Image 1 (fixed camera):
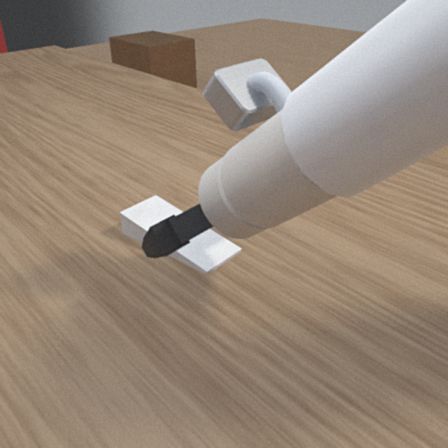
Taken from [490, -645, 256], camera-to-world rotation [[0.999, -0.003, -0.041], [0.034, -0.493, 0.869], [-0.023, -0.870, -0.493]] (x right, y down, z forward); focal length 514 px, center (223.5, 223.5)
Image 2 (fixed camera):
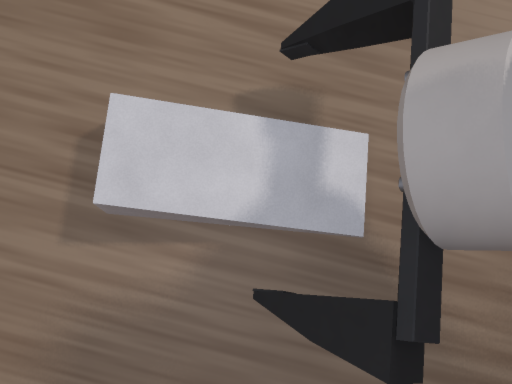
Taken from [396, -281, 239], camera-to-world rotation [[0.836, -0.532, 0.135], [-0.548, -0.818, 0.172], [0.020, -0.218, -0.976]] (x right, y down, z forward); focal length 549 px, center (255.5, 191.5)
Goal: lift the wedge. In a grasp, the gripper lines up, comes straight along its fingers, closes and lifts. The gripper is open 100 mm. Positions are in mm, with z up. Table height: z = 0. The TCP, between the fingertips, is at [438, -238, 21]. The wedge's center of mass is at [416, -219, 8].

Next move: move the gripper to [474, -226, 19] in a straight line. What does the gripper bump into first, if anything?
Nothing
